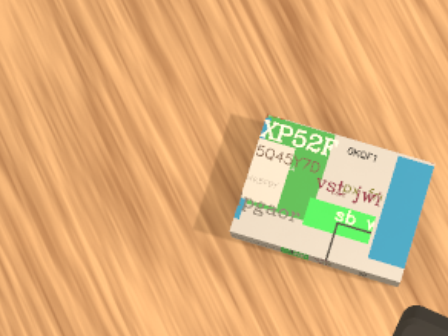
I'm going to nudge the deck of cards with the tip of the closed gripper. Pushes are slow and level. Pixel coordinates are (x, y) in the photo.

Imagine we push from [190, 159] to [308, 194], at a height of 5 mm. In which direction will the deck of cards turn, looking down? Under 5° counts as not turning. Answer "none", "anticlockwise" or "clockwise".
none

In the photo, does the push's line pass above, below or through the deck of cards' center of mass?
Through it

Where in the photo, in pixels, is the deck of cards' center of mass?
[332, 200]

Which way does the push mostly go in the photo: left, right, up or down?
right
